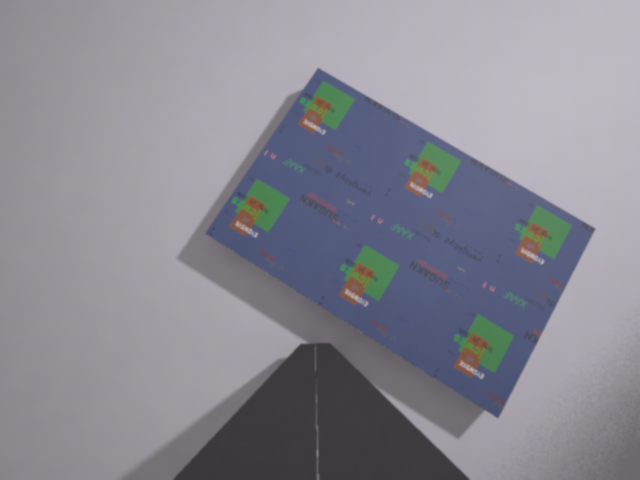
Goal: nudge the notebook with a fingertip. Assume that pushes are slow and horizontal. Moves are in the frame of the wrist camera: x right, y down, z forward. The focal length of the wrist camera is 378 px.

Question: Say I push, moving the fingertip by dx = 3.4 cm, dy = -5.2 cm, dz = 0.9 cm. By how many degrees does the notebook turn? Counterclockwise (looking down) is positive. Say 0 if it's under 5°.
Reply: 0

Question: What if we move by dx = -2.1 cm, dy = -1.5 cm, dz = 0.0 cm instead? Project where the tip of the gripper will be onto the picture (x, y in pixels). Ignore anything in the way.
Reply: [266, 324]

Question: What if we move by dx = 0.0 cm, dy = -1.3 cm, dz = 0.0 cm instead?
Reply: [315, 329]
